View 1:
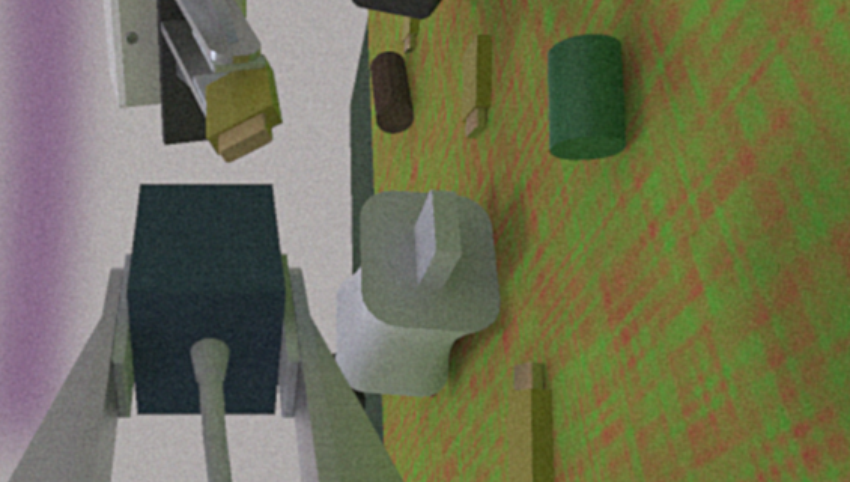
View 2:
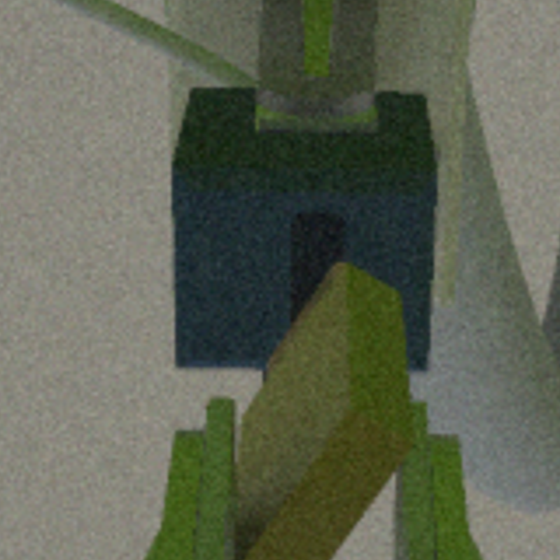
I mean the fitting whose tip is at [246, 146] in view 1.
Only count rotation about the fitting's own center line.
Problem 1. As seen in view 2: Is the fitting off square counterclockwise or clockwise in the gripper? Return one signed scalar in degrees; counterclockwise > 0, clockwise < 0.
-30.7

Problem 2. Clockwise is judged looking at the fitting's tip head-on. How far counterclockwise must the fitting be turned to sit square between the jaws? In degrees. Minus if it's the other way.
-30.7

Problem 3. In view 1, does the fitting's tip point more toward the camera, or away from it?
toward

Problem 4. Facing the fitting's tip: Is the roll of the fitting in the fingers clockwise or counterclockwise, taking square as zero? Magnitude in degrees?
counterclockwise, 30.7 deg

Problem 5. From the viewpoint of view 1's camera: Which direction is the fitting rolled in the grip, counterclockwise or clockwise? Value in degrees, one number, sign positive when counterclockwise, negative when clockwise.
30.7
